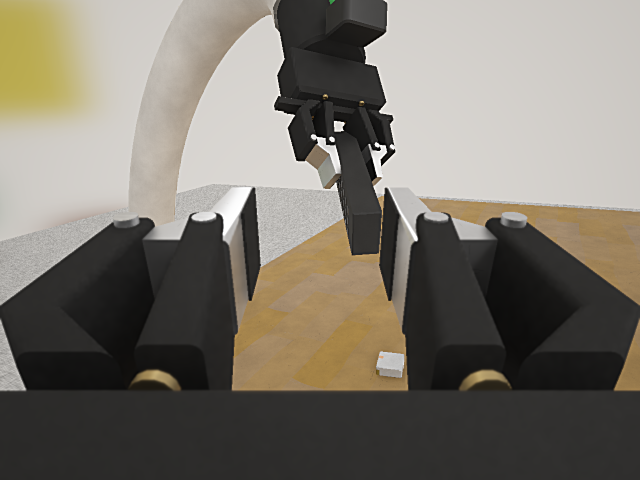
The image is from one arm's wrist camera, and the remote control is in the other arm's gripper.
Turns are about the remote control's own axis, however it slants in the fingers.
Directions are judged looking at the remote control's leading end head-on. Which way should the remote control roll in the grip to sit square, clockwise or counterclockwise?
Clockwise
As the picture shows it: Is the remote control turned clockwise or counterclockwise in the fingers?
Counterclockwise
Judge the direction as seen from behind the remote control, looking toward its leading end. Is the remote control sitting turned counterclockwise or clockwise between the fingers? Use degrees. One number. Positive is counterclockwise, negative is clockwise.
-18
